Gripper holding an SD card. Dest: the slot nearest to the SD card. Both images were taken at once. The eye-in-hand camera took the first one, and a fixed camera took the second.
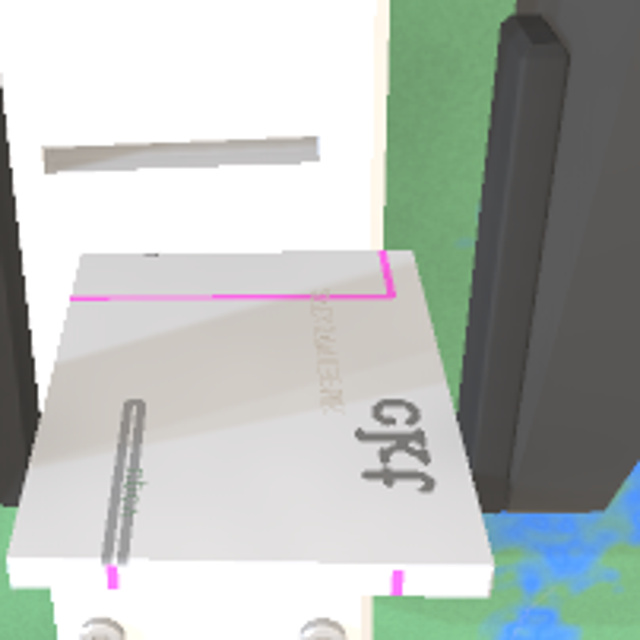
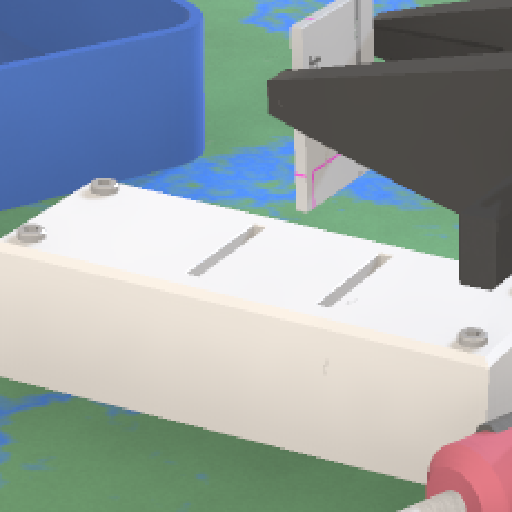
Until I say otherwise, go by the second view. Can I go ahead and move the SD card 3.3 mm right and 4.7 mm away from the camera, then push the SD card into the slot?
Yes. It's already straight, so go ahead.
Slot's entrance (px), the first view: [179, 156]
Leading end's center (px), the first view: [244, 262]
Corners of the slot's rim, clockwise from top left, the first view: [41, 148], [320, 137], [320, 164], [44, 174]
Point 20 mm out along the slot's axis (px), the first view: [165, 261]
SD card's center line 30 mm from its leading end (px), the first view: [245, 551]
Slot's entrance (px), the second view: [354, 279]
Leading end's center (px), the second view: [336, 188]
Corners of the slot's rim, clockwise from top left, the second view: [315, 303], [379, 253], [392, 255], [329, 306]
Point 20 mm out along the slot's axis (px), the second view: [356, 172]
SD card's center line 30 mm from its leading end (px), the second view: [332, 17]
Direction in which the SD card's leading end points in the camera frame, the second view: [-0.04, 0.87, 0.49]
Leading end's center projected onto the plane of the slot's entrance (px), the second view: [335, 290]
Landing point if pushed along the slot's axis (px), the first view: [244, 162]
